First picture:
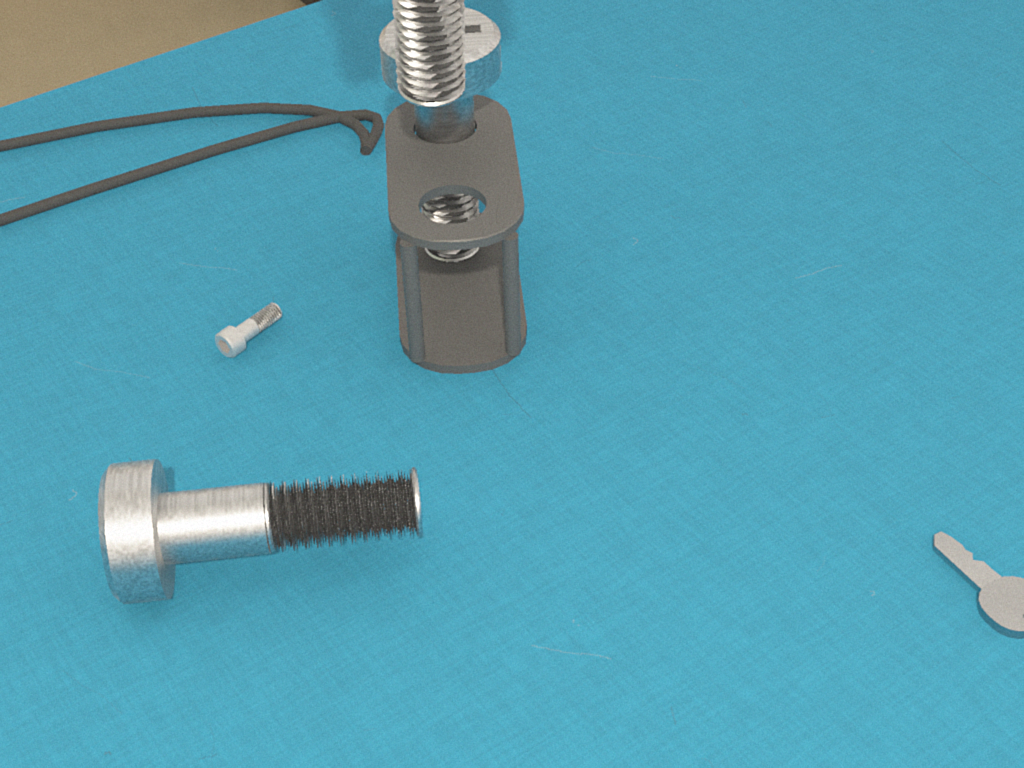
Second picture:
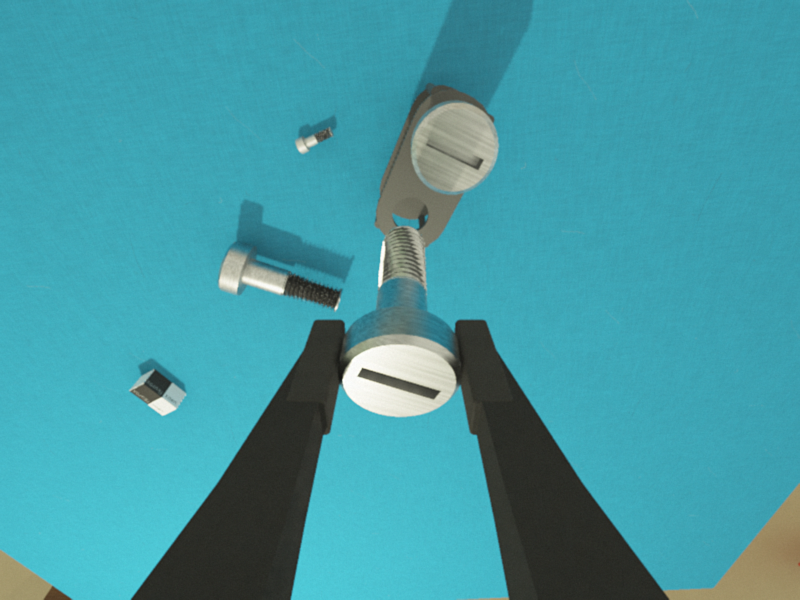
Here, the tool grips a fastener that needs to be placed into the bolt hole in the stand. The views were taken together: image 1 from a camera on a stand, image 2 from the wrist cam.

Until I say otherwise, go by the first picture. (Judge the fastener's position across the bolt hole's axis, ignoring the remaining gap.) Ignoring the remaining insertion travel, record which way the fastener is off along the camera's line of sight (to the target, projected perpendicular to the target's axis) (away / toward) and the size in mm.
Toward, 1.0 mm
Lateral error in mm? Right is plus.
-4.1 mm
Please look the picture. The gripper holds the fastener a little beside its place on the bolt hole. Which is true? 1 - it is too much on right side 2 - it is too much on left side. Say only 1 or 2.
2
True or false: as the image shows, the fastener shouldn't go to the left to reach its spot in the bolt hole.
True
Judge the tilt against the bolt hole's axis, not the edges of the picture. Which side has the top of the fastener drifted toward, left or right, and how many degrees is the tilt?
Right, 2°
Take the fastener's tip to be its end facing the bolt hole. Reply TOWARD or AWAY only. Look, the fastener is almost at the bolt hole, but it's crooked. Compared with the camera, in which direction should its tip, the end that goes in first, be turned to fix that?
TOWARD
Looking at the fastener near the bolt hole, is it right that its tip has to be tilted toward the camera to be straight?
Yes
